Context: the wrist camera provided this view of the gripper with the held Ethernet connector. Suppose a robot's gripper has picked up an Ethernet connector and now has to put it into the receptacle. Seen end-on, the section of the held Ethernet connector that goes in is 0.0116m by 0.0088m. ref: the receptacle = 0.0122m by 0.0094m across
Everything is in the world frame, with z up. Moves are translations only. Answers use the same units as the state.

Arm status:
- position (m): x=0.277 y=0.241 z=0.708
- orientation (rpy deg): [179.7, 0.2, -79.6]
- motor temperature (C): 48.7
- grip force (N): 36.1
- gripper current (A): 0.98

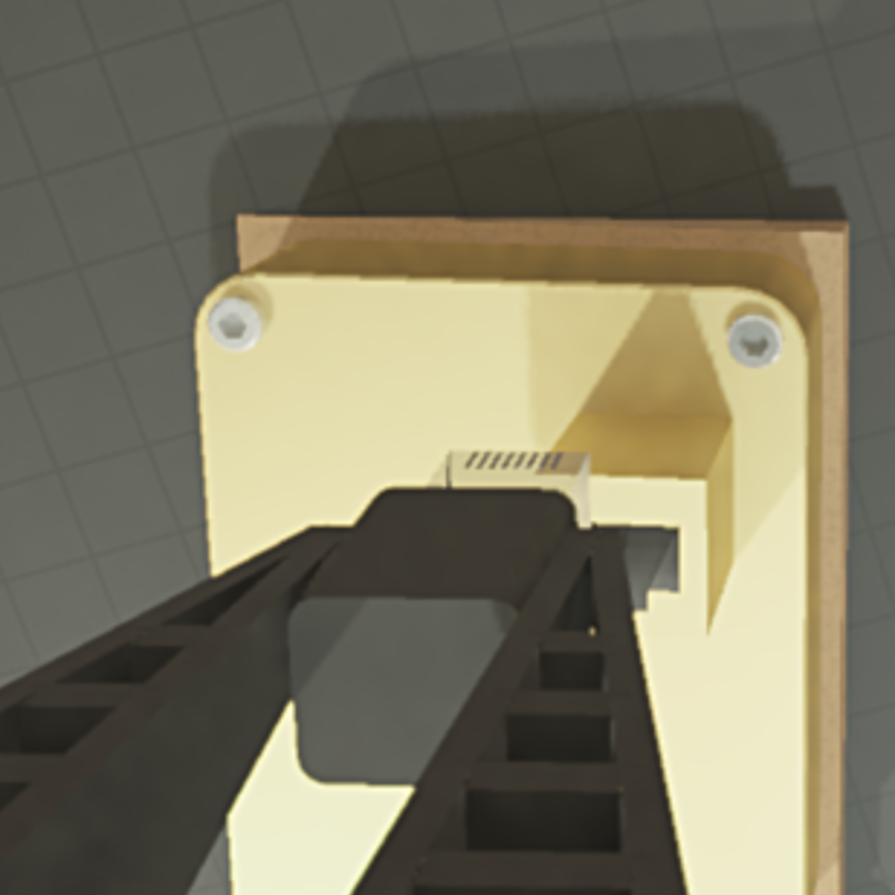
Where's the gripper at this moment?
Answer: x=0.277 y=0.241 z=0.708
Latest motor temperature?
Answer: 48.7 C
